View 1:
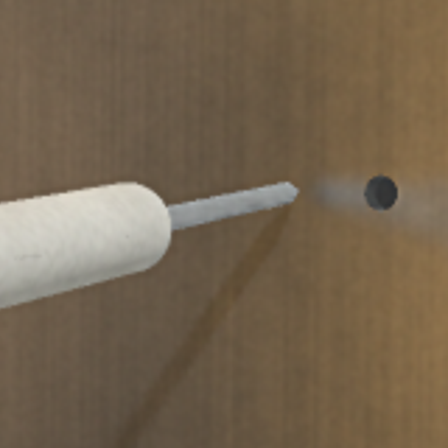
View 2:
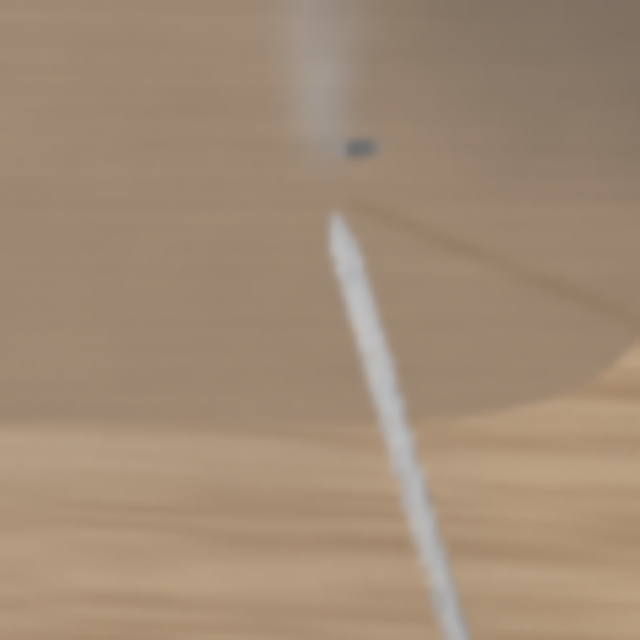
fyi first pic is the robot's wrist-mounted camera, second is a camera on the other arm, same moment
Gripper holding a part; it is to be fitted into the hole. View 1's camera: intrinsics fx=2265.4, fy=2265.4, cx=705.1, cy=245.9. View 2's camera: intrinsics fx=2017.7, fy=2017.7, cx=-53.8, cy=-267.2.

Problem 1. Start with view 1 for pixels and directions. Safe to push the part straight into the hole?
Not yet. Swing the part's rear end 4 degrees up in the image and 6 degrees away from the camera, pivoting on its leading end. Shift the part 7.6 mm toward the camera. Then guide it straight in.
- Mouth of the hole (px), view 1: (381, 193)
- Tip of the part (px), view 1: (296, 190)
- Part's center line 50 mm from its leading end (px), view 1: (60, 242)
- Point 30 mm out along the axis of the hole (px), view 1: (228, 191)
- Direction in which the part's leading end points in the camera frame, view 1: [0.15, -0.10, 0.98]
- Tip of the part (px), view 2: (334, 212)
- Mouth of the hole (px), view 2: (359, 148)
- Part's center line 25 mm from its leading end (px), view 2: (430, 549)
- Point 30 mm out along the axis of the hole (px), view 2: (435, 589)
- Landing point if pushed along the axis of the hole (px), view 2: (330, 192)
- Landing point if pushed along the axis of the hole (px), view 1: (304, 191)
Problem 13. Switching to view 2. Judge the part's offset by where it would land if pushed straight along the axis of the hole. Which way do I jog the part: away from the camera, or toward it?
toward
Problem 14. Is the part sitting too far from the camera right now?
Yes
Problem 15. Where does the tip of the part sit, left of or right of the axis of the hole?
Left
